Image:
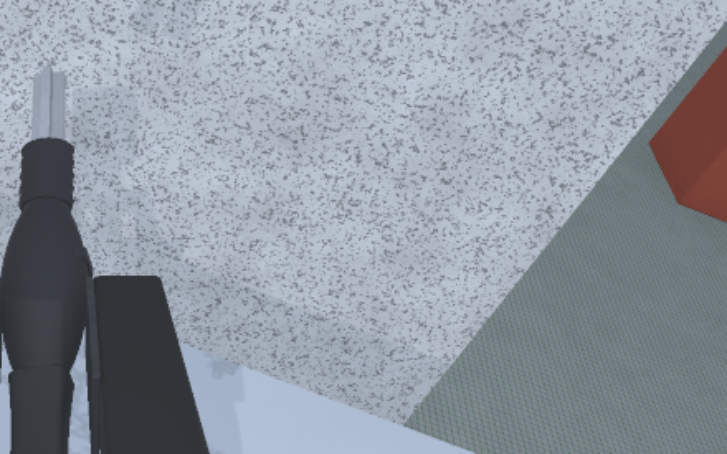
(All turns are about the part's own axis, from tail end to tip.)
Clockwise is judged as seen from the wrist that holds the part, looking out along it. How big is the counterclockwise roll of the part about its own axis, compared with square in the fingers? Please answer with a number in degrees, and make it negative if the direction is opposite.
+12
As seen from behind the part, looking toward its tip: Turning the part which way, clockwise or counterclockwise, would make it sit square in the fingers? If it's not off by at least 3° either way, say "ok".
Clockwise
